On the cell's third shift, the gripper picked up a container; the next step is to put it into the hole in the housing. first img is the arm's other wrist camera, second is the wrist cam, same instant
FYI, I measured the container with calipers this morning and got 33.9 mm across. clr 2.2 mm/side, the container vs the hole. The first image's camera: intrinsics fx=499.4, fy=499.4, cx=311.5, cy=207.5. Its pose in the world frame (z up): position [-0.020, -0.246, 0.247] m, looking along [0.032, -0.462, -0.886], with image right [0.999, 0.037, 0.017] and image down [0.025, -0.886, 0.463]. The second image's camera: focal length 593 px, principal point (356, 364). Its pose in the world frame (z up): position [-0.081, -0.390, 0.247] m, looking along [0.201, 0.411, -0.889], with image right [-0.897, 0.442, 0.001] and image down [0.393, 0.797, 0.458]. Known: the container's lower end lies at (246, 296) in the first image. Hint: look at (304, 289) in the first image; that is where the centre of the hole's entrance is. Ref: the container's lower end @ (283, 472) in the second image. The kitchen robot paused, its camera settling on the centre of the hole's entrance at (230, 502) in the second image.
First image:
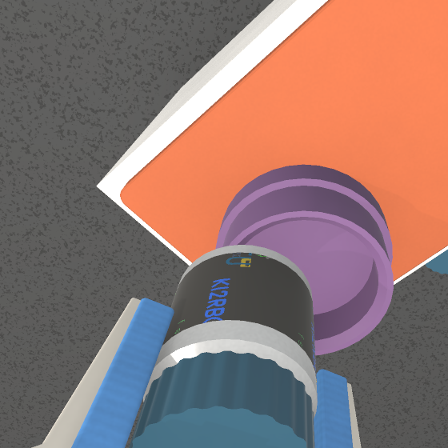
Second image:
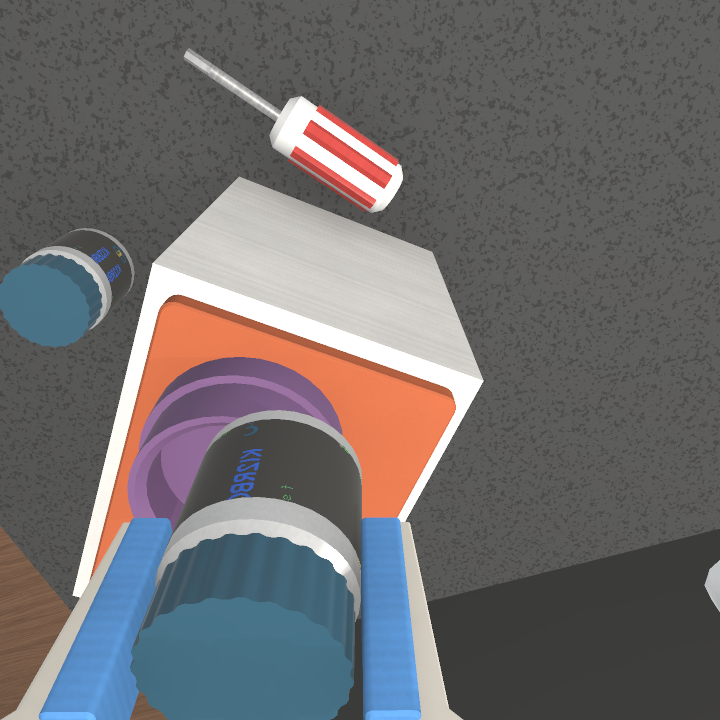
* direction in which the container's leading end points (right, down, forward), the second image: [0.01, -0.46, 0.89]
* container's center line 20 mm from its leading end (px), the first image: (238, 353)
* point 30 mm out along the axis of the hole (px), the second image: (199, 614)
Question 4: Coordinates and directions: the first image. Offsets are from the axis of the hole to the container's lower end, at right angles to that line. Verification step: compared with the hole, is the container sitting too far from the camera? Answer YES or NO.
YES
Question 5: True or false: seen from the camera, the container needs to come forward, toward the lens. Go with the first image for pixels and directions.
True
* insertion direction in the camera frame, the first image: [-0.02, -0.46, 0.89]
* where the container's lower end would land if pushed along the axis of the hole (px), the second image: (283, 471)
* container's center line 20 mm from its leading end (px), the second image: (270, 538)
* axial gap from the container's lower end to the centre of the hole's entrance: 0.4 mm
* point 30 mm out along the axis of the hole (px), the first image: (305, 379)
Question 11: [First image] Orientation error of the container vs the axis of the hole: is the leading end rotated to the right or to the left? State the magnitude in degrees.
1 degree left
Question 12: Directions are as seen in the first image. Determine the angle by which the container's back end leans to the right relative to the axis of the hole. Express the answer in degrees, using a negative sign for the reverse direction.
+1
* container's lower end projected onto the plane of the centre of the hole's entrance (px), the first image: (246, 295)
